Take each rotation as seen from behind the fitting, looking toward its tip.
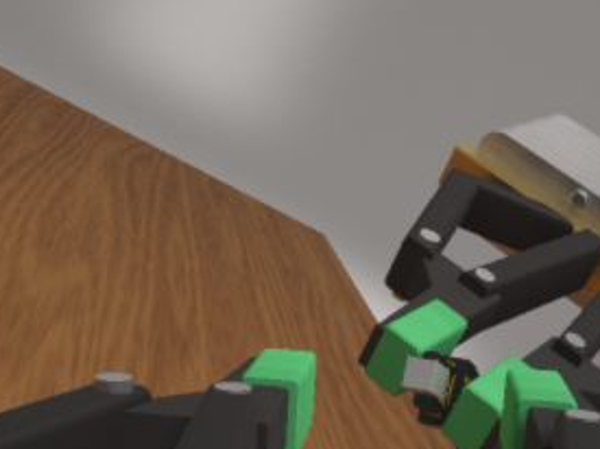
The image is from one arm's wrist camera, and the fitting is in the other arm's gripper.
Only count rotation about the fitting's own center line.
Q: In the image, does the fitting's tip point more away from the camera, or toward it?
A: toward
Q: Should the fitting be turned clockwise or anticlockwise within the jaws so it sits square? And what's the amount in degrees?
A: 27° anticlockwise
